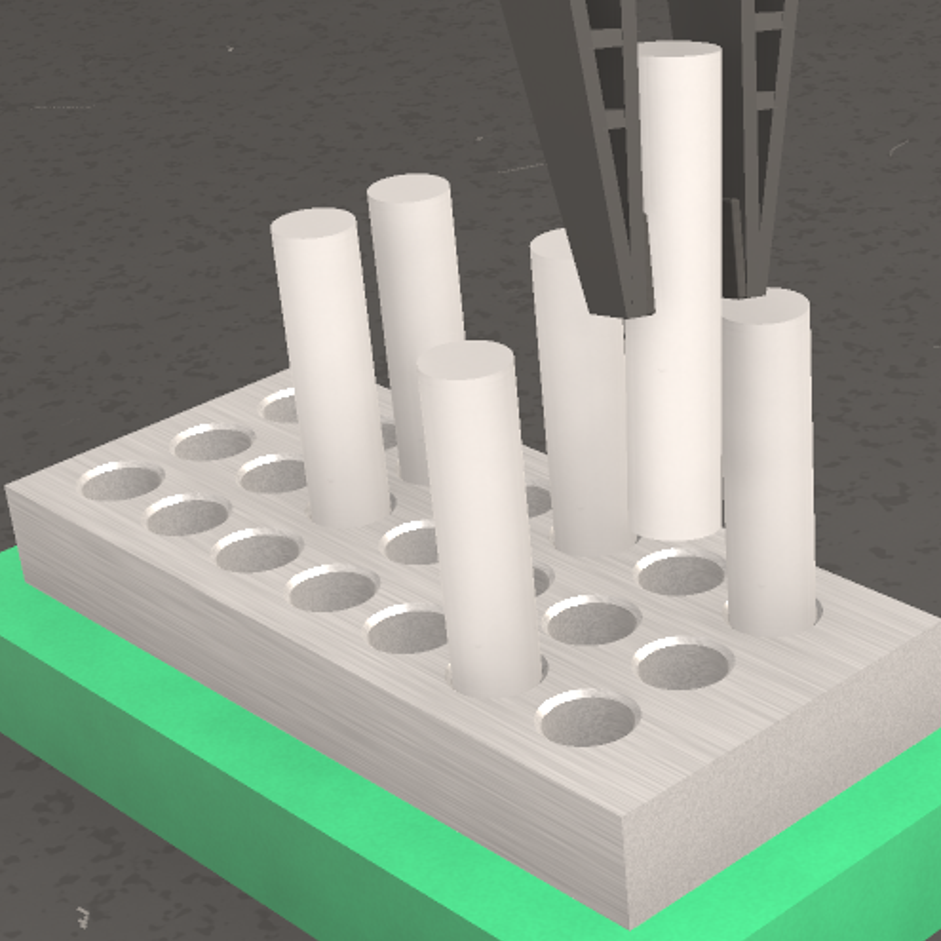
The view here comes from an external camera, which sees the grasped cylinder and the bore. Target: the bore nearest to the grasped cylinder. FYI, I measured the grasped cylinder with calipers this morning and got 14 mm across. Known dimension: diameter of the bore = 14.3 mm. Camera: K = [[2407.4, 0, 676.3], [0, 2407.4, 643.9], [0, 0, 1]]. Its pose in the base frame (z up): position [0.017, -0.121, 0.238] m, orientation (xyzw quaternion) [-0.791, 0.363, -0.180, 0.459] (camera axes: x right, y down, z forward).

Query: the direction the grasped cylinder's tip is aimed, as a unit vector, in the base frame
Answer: [-0.13, -0.07, -0.99]
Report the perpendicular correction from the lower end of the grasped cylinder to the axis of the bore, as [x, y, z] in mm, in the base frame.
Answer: [0.6, 0.5, 0.0]
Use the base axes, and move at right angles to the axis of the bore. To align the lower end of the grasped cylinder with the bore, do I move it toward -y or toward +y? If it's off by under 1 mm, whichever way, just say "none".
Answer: none
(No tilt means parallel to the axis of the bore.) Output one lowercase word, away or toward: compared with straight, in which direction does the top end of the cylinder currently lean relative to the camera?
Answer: away
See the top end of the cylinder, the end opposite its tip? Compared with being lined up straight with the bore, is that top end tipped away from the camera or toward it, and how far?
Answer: Away from the camera, 8 degrees.
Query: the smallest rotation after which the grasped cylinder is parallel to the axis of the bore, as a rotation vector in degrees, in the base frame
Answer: [4, -8, 0]
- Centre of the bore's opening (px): [682, 662]
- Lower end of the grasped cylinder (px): [674, 524]
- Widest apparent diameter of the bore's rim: 92 px
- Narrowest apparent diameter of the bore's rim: 48 px
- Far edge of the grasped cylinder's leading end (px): [673, 509]
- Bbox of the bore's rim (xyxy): [637, 638, 728, 686]
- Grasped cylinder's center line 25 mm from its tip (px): [673, 362]
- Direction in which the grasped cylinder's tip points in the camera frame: [0.01, 0.92, 0.39]
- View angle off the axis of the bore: 59°
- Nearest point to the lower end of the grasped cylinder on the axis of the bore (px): [675, 522]
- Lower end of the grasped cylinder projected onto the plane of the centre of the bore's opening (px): [682, 665]
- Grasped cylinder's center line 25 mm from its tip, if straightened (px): [666, 371]
